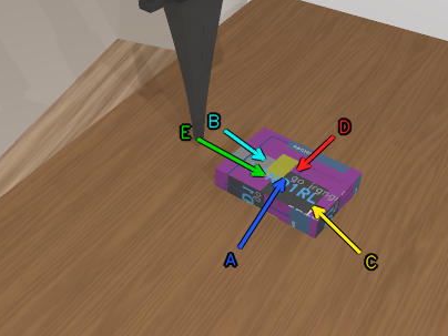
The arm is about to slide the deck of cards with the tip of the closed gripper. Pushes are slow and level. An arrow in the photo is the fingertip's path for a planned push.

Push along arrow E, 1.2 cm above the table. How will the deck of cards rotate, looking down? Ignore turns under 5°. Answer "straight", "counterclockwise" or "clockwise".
counterclockwise

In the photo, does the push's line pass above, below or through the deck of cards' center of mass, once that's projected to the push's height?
Below it

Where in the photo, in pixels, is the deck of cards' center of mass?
(287, 179)

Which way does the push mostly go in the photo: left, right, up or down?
right

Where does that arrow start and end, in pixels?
From (198, 139) to (262, 174)
